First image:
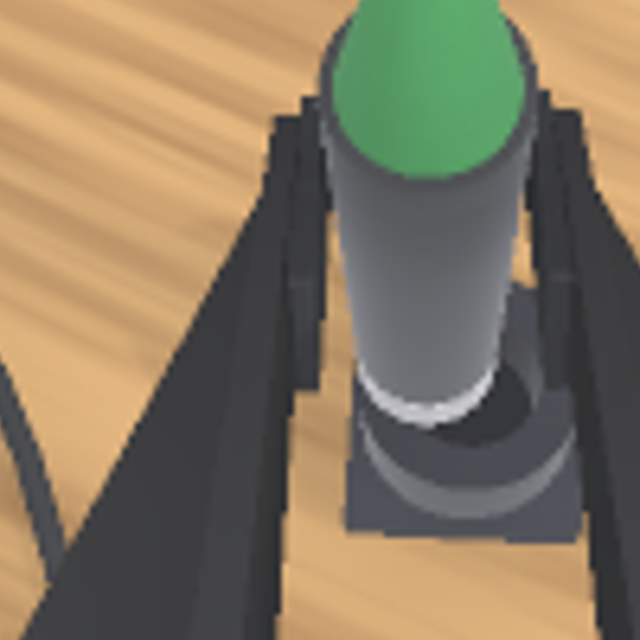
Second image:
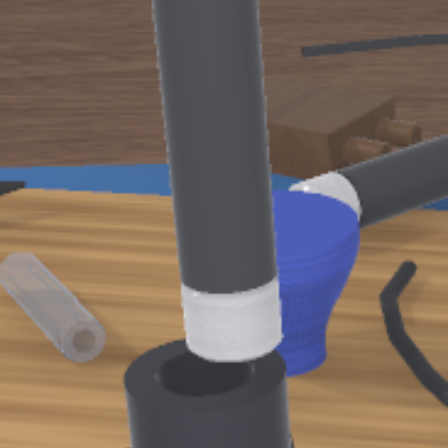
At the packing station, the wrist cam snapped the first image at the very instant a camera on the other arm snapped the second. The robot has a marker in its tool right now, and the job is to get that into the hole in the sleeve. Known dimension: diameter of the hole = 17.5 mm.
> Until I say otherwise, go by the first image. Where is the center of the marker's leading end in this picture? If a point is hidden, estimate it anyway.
[426, 359]

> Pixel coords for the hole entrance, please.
[470, 379]

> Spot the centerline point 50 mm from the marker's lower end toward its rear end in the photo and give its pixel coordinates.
[427, 252]

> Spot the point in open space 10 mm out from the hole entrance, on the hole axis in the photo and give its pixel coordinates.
[472, 361]

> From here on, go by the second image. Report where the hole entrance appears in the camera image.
[205, 372]

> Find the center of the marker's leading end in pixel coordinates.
[235, 343]

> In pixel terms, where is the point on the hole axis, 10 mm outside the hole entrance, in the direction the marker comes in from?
[200, 321]

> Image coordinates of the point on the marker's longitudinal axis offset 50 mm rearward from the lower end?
[210, 66]

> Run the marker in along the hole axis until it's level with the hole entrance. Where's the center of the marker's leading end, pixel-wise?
[237, 371]

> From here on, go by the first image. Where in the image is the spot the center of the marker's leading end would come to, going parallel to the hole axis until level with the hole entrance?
[426, 369]

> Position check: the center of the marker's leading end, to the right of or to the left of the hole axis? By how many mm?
Left, 5.5 mm

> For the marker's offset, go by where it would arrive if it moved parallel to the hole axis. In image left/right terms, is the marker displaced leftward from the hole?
Yes

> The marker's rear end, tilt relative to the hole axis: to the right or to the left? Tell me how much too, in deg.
0°

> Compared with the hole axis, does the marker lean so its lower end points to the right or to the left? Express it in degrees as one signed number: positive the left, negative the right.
0

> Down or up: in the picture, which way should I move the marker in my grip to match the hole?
down

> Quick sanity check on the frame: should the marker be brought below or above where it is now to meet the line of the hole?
Below

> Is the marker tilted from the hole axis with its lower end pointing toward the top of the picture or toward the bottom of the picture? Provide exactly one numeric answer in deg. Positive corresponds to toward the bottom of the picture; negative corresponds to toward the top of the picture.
-1

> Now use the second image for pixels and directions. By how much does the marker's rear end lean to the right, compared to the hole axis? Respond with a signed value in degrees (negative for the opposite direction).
0
